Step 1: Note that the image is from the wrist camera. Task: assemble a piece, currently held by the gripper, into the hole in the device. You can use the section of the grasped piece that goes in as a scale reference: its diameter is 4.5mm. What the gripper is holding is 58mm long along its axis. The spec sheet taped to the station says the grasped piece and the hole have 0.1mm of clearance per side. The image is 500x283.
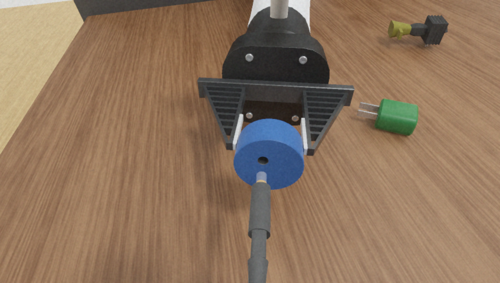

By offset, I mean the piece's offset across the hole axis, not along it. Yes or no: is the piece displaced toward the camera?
No
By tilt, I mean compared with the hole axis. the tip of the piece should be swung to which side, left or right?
right
